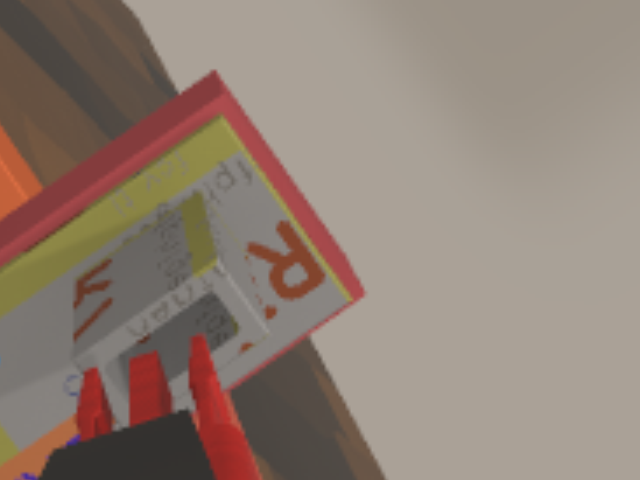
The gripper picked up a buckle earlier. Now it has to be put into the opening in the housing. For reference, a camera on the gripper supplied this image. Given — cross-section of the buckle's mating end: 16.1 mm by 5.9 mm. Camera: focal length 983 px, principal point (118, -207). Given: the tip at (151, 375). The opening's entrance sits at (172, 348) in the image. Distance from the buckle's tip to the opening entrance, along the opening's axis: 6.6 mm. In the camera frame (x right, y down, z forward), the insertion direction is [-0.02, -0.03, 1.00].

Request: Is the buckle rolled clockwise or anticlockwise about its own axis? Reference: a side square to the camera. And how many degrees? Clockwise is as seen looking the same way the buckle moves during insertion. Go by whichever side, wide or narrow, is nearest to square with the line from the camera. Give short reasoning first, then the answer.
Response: Across its tip, its midline runs from (91, 394) to (211, 356)
Square to the camera, that would run from (88, 376) to (214, 374)
So it's rolled about 16° anticlockwise
So: Anticlockwise, 16°
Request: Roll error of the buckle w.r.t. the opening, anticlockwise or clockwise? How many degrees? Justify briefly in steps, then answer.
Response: Across its tip, its midline runs from (91, 394) to (211, 356)
Matched to the opening, that would run from (100, 409) to (202, 340)
So it's rolled about 17° clockwise
So: Clockwise, 17°
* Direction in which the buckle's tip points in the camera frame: [0.01, -0.05, 1.00]
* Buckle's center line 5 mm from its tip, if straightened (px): (154, 403)
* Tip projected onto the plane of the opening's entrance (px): (148, 341)
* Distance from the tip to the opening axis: 3.1 mm
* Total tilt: 2°
